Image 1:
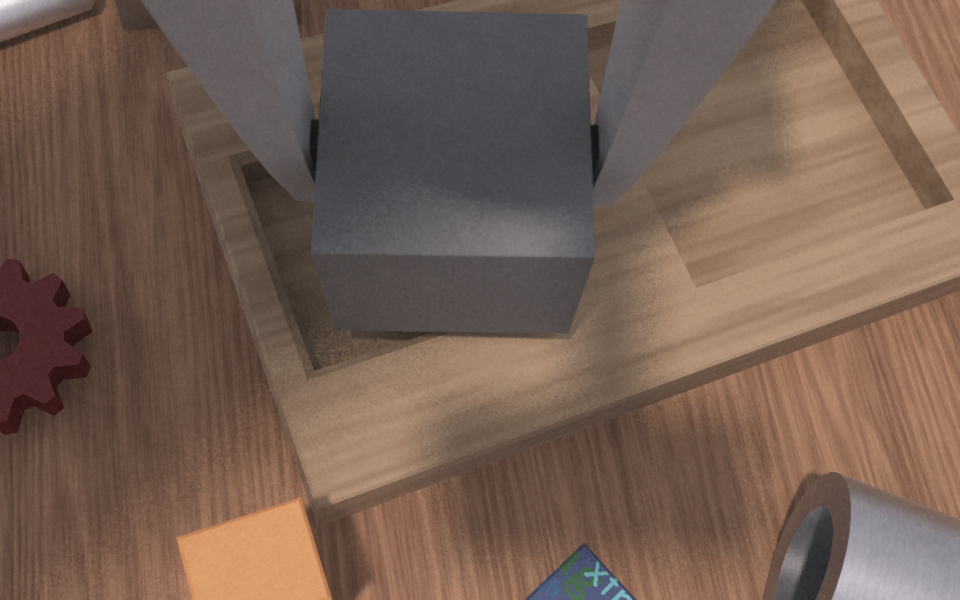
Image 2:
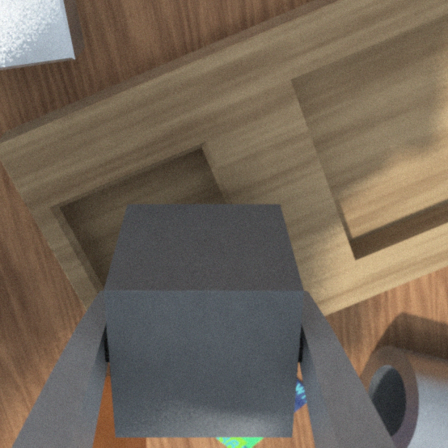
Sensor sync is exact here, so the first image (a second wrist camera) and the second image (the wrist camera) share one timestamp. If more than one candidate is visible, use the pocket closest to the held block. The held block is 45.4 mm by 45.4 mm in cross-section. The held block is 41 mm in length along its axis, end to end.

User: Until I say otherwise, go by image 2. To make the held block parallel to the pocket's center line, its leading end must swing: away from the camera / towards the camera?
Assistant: away

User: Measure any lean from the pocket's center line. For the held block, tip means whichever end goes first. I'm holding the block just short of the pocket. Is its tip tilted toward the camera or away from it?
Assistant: Toward the camera.

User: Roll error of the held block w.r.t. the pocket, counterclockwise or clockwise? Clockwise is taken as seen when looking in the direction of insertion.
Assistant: clockwise

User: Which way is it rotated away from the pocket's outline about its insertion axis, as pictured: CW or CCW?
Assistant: CW

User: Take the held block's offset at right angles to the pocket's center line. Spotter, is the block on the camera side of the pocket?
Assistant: No

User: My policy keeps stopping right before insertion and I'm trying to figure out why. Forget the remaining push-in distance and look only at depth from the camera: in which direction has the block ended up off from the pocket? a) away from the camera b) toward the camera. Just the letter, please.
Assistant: a

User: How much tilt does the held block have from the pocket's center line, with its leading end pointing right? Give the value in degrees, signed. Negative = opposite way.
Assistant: 6

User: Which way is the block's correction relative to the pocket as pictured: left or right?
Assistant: Left

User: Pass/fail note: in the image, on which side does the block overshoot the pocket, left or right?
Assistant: Right
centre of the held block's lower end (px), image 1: (453, 224)
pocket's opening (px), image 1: (388, 227)
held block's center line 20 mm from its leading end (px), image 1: (454, 182)
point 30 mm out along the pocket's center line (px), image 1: (396, 155)
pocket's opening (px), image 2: (161, 243)
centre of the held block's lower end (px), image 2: (203, 268)
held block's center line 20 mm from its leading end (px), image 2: (203, 310)
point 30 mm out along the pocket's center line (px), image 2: (164, 296)
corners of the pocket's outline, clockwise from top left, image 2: (58, 210), (202, 149), (256, 274), (124, 329)
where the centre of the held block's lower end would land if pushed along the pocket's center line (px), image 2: (200, 251)
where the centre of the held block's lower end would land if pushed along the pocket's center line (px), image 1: (448, 246)
